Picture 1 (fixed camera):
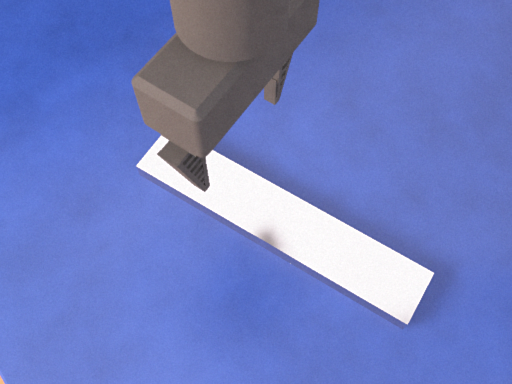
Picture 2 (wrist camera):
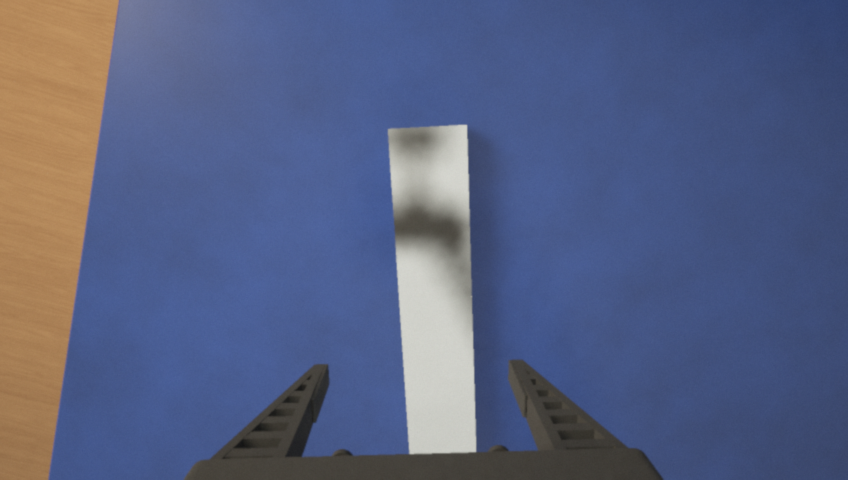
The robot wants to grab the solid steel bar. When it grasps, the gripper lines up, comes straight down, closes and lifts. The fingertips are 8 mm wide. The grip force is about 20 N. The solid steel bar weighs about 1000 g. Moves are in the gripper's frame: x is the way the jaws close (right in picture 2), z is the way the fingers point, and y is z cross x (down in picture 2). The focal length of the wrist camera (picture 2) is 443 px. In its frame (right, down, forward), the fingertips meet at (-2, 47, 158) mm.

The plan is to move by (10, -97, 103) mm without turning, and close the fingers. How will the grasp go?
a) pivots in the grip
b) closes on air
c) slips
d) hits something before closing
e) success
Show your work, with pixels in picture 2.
Open fingertips: (372, 108) and (491, 107)
Their height above the table: 8 mm
Way in: clear.
Between the pads: nothing. They close 5 mm to the side of it.
Answer: b

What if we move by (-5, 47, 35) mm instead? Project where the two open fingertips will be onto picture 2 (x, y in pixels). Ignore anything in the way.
(338, 428) and (478, 424)

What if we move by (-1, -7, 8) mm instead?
(328, 344) and (500, 340)
